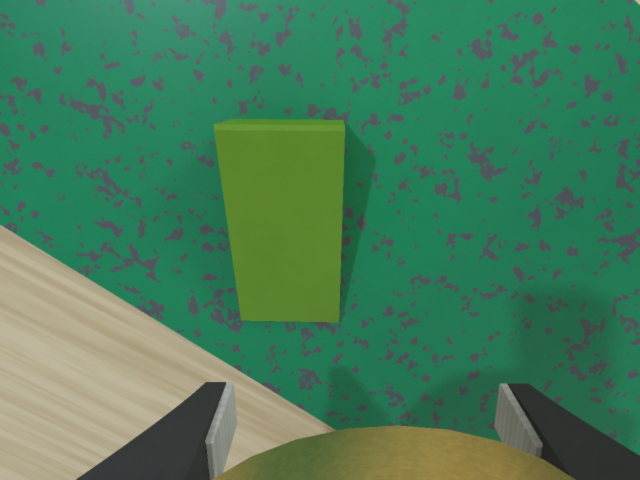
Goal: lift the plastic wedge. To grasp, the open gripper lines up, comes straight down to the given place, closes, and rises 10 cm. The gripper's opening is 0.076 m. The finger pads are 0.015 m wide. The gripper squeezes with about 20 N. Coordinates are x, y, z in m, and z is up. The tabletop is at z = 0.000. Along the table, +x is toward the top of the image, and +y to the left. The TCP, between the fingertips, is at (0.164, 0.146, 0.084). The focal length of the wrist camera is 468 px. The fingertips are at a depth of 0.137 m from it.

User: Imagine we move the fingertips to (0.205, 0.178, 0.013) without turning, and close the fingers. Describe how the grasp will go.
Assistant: It's held firmly, and lifts cleanly.

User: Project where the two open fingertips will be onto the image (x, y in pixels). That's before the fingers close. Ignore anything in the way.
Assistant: (188, 209) and (372, 208)

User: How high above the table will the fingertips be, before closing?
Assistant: 0.013 m
